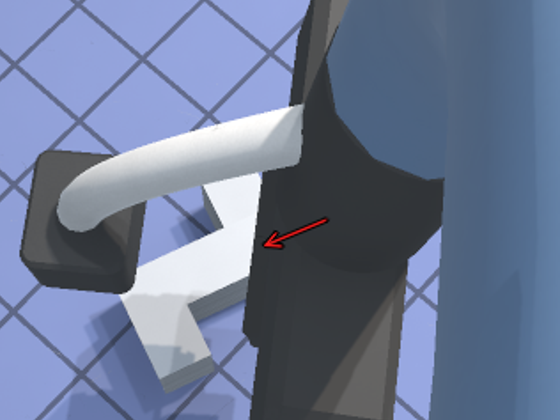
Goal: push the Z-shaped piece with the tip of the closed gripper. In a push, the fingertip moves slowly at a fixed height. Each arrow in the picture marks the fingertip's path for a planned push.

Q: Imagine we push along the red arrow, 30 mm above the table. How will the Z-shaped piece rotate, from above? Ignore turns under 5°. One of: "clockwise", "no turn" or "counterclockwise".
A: no turn
